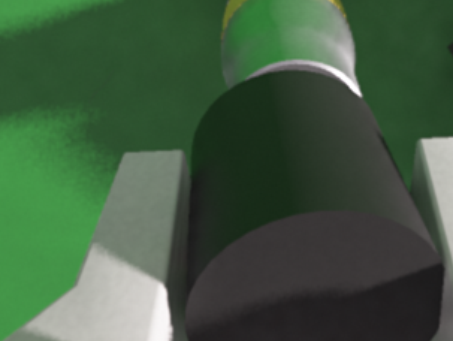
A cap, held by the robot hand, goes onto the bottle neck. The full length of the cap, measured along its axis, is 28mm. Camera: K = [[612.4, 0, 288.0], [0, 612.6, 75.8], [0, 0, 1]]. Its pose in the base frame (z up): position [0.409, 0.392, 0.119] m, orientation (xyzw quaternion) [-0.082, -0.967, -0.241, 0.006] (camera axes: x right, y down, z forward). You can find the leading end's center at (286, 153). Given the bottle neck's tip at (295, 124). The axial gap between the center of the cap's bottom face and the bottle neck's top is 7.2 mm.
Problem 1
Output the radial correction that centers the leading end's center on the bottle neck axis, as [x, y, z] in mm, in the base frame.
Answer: [-1.7, 0.1, 0.0]
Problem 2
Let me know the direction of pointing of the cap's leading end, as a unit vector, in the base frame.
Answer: [0.07, -0.01, -1.00]
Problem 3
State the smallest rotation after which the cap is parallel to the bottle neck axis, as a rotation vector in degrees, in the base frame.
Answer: [0, 4, 0]
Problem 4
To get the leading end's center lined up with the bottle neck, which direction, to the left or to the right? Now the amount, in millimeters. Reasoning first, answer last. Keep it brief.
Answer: Leading end at (286, 153), bottle neck at (295, 124)
Gap along the axis ≈ 7.2 mm
Pushed straight on, it lands at (284, 125)
Its miss has a component of 11.6 px to the left
Scale that way ≈ 6.68 px/mm
Offset = 11.6 / 6.68 = 1.7 mm
Answer: right, 1.7 mm
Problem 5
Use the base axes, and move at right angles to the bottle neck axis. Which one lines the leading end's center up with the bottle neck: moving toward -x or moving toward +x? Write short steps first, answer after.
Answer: Move to the right ≈ 1.7 mm, along [-1.00, 0.07, 0.00]
Move away from the viewer ≈ 0.0 mm, along [0.07, 1.00, 0.00]
x: 1.7 × -1.0 + 0.0 × 0.07 = -1.7 mm
Answer: -x
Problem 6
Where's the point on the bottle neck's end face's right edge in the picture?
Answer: (362, 117)
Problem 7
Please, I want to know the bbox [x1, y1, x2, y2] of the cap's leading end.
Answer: [191, 69, 378, 225]
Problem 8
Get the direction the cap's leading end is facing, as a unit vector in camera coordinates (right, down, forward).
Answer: [-0.12, -0.46, 0.88]
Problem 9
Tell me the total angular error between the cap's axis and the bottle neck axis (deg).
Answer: 4 degrees
